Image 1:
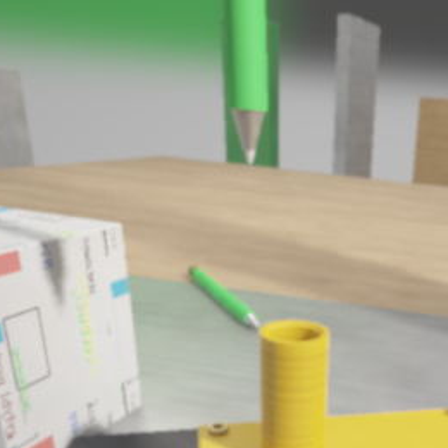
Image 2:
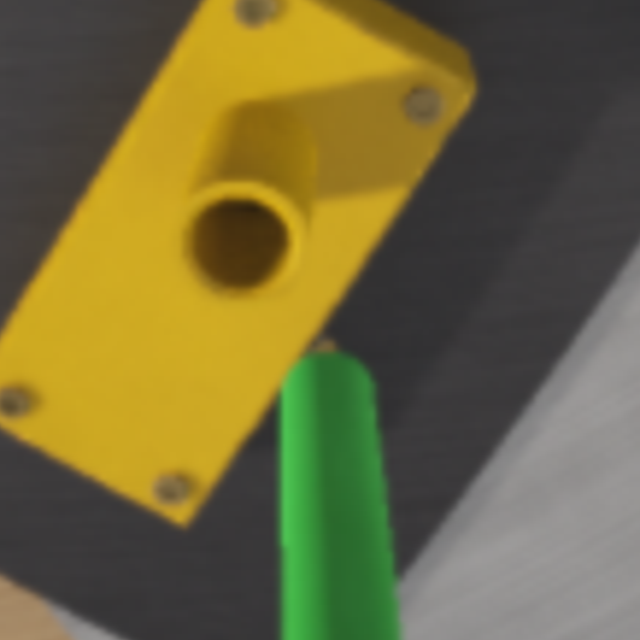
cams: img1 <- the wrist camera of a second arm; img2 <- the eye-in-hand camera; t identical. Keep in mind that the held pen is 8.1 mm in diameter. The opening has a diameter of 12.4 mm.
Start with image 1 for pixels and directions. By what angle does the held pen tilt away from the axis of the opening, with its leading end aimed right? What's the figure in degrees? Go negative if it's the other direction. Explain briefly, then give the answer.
Leading end at [249, 163]
30 mm back along its center line: [244, 4]
If it were straight, that would be at [246, 4]
The difference has a component of 2.4 px left
At about 5.13 px/mm, that's 2.4 / 5.13 = 0.5 mm
Its rear end leans asin(0.5 / 30) = 1° that way, so its leading end points right
Final answer: 1
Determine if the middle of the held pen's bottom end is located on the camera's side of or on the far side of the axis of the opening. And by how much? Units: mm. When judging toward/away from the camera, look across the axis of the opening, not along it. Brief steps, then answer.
Image 1: leading end at [249, 163], opening at [294, 331]
Image 2: leading end at [324, 341], opening at [240, 246]
Let g be the gap along the axis, d the offset away from image 1's camera, and s the offset to the right in image 1
s ≈ -10.0 mm
In image 1 it looks 36.5 mm out along the axis: 0.94 g + 0.34 d + 0.01 s = 36.5
In image 2 it looks 9.6 mm across the axis (right is positive): 0.89 d - 0.46 s = 9.6
Solving: g = 36.9 mm, d = 5.6 mm
Final answer: 5.6 mm to the far side
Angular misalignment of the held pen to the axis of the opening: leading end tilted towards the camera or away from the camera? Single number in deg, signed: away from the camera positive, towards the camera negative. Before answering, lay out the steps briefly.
If it were straight, the held pen would be seen about 85° from end-on
It's seen about 87° from end-on
Its rear end leans 87 - 85 = 2° away from the camera, so its leading end points towards the camera
Final answer: -2
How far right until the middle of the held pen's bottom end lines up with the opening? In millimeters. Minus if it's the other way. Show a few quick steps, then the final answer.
Leading end at [249, 163], opening at [294, 331]
Gap along the axis ≈ 36.9 mm
Pushed straight in, it lands at [252, 322]
Its miss has a component of 41.5 px left
Scale that way ≈ 4.15 px/mm
Offset = 41.5 / 4.15 = 10.0 mm
Final answer: 10.0
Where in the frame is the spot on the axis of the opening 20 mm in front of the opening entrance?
[295, 248]
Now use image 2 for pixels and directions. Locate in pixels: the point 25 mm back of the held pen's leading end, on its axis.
[332, 465]
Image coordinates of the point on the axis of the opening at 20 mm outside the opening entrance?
[228, 312]
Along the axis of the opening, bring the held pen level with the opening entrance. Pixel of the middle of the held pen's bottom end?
[329, 213]
